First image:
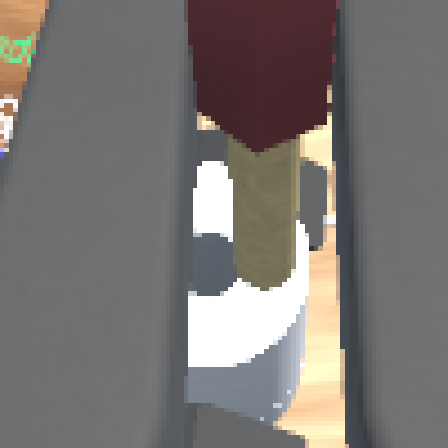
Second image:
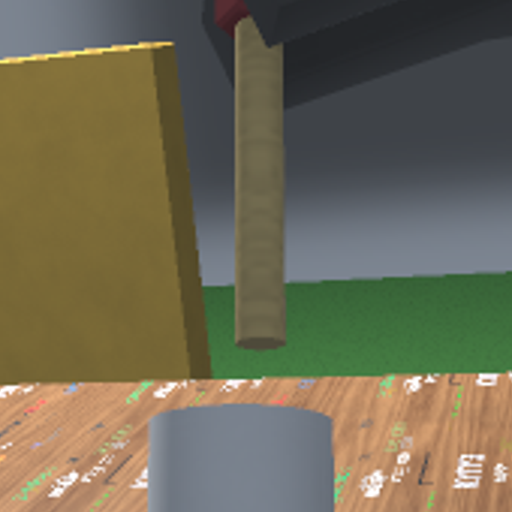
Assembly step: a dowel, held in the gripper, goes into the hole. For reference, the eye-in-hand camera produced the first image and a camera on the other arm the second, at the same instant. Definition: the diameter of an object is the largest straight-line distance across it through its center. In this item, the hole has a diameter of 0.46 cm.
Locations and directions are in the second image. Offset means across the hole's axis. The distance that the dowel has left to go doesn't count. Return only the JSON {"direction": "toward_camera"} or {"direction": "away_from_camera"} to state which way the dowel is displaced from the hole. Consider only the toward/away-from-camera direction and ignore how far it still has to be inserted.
{"direction": "away_from_camera"}

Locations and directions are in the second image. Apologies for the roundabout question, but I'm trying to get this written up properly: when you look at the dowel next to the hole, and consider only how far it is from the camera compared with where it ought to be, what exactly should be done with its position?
Move it closer to the camera

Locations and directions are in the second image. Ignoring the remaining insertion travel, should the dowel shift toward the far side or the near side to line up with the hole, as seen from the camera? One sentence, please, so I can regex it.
It should shift toward the near side.

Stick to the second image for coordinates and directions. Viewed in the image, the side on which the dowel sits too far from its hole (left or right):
Right
